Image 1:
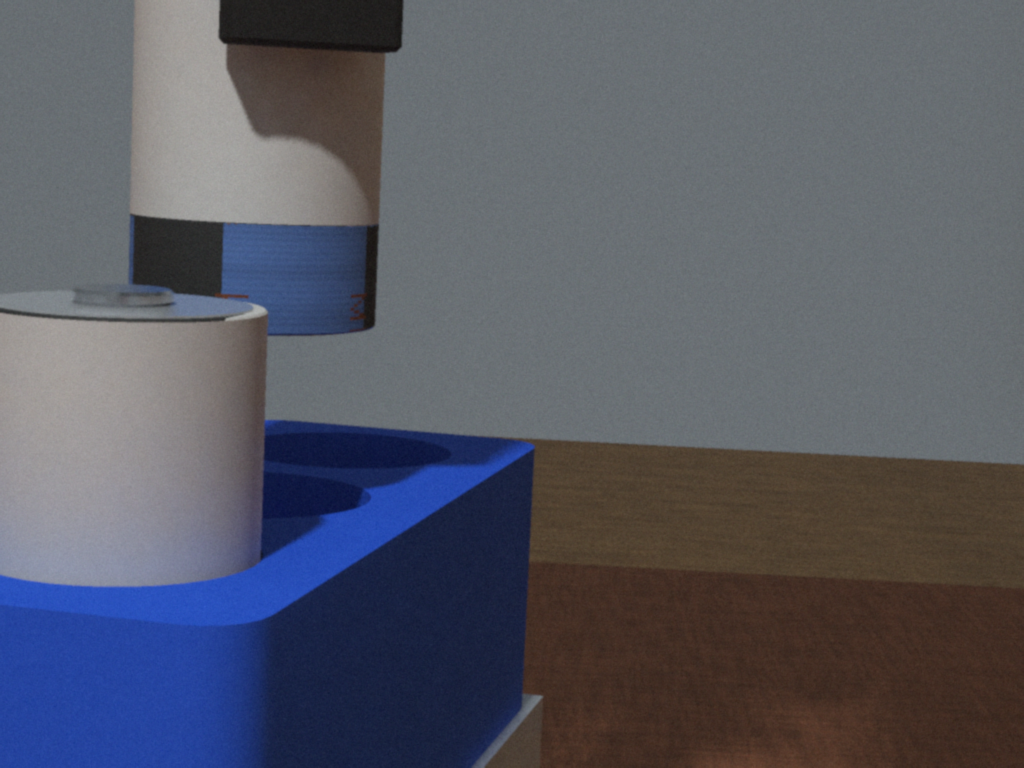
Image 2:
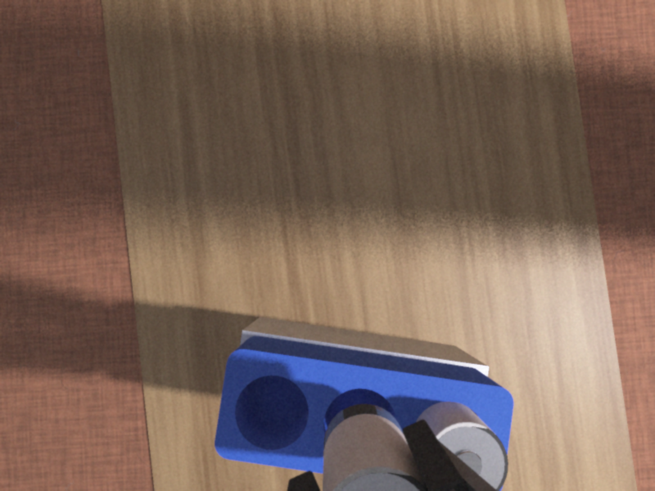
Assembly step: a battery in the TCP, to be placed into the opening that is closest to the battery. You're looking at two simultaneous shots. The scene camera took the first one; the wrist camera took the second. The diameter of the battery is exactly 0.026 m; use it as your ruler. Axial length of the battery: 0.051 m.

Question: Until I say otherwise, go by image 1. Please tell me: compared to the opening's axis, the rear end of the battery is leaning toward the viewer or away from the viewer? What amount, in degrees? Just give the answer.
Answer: 0 degrees
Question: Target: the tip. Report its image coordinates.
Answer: x=252, y=323
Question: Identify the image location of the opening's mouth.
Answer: x=247, y=493
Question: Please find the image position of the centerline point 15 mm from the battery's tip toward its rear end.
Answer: x=256, y=181
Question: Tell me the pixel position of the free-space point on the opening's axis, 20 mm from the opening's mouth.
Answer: x=252, y=307
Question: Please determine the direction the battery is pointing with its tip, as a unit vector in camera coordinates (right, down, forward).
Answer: [-0.05, 0.99, 0.13]
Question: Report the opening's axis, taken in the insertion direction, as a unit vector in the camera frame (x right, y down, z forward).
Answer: [-0.05, 0.99, 0.13]
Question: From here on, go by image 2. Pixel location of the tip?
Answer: x=364, y=444
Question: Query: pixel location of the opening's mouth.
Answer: x=360, y=425
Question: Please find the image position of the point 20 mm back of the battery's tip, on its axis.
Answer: x=369, y=470
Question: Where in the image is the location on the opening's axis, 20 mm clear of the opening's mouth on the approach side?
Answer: x=364, y=446
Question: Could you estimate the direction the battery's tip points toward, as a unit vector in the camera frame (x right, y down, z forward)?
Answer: [0.00, 0.04, 1.00]
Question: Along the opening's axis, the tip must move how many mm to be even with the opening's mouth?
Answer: 18.3 mm
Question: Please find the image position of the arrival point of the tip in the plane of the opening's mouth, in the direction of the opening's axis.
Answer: x=360, y=425
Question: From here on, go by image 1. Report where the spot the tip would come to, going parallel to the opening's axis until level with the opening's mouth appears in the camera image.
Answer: x=247, y=493
